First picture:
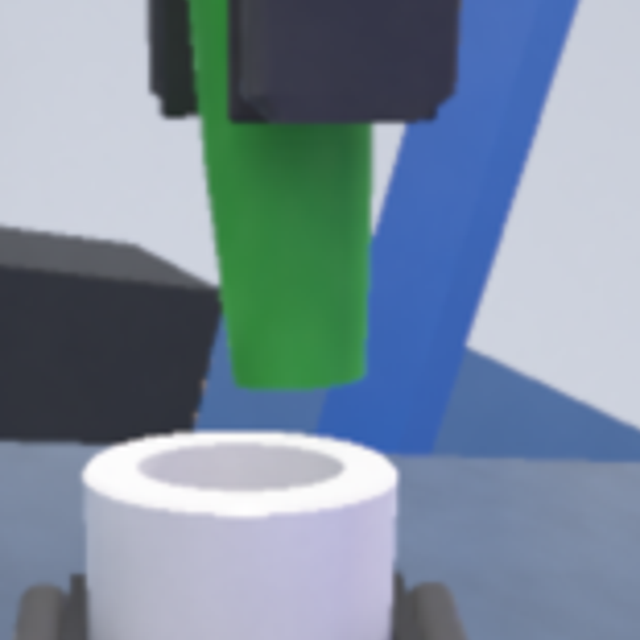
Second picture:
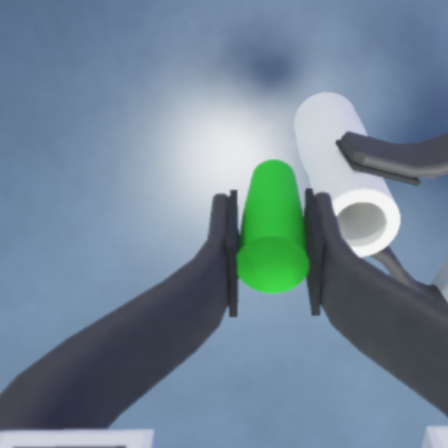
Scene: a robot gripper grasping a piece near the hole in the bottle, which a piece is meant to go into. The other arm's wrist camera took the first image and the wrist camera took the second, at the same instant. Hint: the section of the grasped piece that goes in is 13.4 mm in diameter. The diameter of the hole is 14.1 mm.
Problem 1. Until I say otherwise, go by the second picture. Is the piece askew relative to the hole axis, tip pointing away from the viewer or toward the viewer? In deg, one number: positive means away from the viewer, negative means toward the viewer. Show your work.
Tip at [273, 178]
30 mm back along its center line: [272, 252]
If it were straight, that would be at [279, 245]
The difference has a component of 5.3 px away from the viewer
At about 4.19 px/mm, that's 5.3 / 4.19 = 1.3 mm
Its tail end leans asin(1.3 / 30) = 2° that way, so its tip points toward the viewer
So: -2

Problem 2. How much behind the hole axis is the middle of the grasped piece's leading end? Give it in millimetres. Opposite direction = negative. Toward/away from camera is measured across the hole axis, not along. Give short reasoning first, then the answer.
The second picture: tip at [273, 178], hole at [360, 224]
The first picture: tip at [298, 378], hole at [240, 465]
Let g be the gap along the axis, d the offset away from the second picture's camera, and s the offset to the right in the second picture
s ≈ -18.8 mm
In the second picture it looks -17.5 mm out along the axis: 0.55 g + 0.83 d + 0.1 s = -17.5
In the first picture it looks 7.1 mm out along the axis: 0.97 g - 0.14 d - 0.19 s = 7.1
Solving: g = 0.8 mm, d = -19.4 mm
So: -19.4

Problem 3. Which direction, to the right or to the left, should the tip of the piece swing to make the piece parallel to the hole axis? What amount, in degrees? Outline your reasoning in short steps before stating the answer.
Tip at [273, 178]
30 mm back along its center line: [272, 252]
If it were straight, that would be at [279, 245]
The difference has a component of 8.5 px to the left
At about 5.0 px/mm, that's 8.5 / 5.0 = 1.7 mm
Its tail end leans asin(1.7 / 30) = 3° that way, so its tip points to the right
So: 3 degrees left
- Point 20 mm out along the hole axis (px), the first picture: [242, 148]
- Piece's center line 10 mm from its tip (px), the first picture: [293, 253]
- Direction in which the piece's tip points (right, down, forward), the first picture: [0.07, 0.94, 0.34]
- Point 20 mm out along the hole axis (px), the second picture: [375, 270]
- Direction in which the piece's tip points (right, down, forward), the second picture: [0.04, -0.56, 0.83]
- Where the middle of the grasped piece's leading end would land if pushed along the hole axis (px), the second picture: [273, 177]
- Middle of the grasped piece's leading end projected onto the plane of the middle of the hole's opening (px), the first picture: [298, 389]
